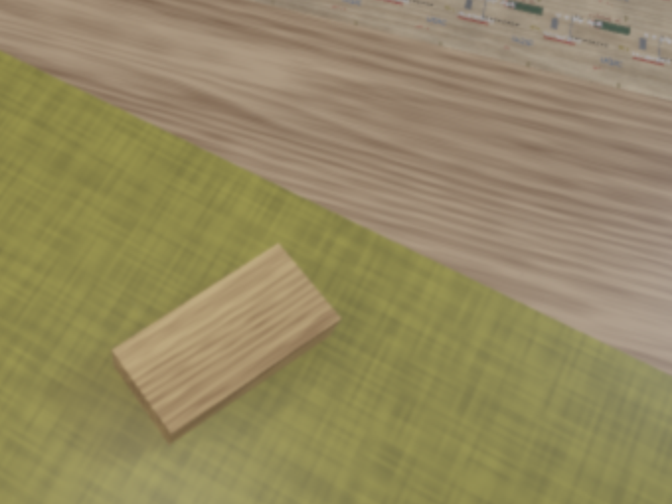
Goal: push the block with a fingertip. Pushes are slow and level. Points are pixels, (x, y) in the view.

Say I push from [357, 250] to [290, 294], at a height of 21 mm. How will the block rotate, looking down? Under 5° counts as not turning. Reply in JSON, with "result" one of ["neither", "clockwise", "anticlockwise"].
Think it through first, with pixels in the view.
In the view, it goes mostly left.
The center of mass is at [224, 342]. Projected to the push's height, it's at [226, 338].
The push's line passes through the center of mass.
Pushing left, through the center of mass, slides it with almost no turn.
Answer: {"result": "neither"}
